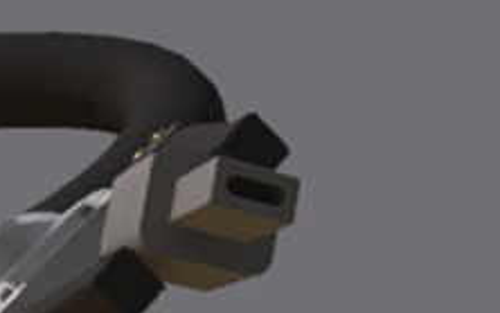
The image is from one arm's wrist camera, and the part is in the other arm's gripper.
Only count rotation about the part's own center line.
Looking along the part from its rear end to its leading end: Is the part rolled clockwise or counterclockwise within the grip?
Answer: clockwise
